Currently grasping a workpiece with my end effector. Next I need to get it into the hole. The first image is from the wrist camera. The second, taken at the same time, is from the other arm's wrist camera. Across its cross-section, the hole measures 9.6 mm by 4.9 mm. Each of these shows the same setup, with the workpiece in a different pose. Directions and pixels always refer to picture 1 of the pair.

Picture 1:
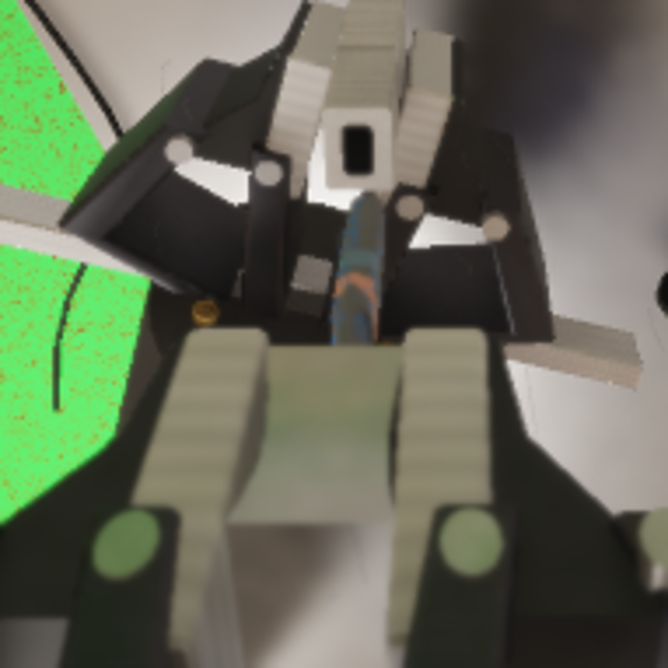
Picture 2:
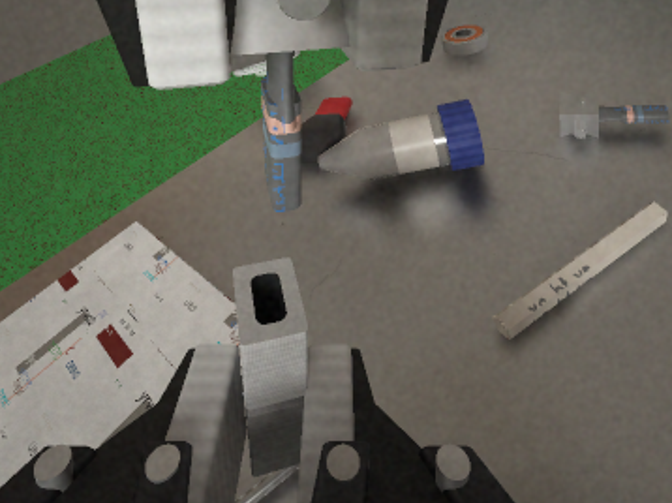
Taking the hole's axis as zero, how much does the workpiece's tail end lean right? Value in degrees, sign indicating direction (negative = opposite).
0
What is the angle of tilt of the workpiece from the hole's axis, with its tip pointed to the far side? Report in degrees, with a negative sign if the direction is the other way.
0
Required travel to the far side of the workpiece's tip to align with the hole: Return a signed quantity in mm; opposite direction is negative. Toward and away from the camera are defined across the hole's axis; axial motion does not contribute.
3.6
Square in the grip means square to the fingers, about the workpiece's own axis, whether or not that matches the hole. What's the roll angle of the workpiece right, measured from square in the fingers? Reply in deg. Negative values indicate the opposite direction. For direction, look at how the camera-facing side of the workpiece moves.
0

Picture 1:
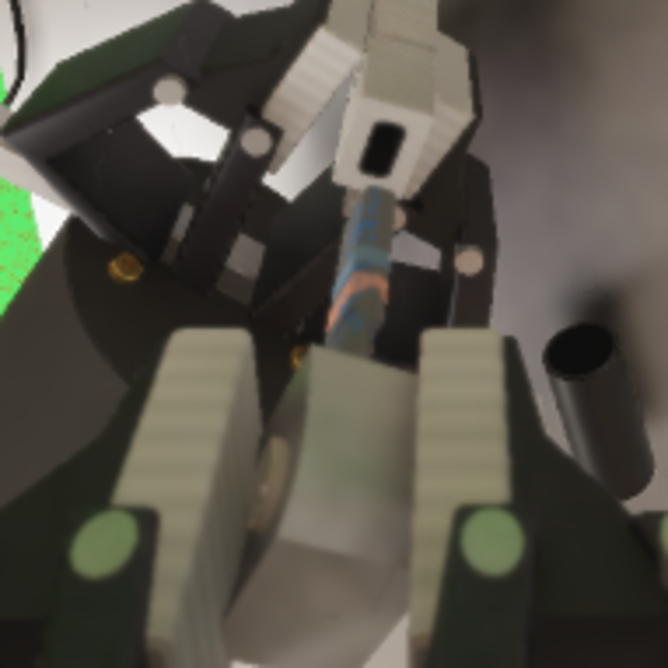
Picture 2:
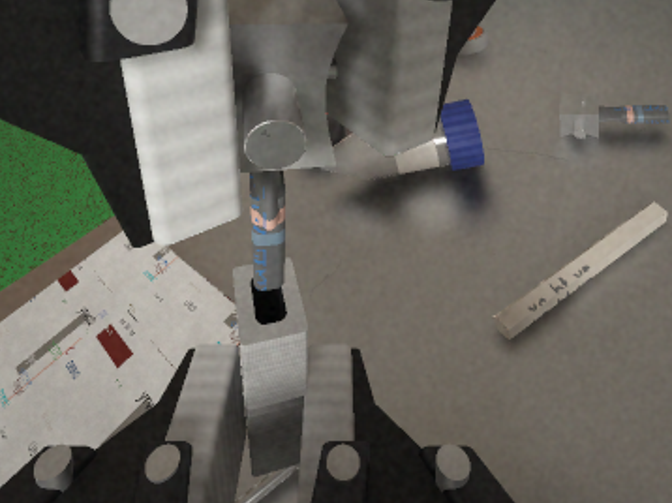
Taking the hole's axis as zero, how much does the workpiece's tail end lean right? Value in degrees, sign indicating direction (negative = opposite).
0
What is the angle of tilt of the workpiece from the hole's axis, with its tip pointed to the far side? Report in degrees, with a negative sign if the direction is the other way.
-6
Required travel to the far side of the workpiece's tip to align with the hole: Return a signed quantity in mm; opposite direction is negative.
-2.0
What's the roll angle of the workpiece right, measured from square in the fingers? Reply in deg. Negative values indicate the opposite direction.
23
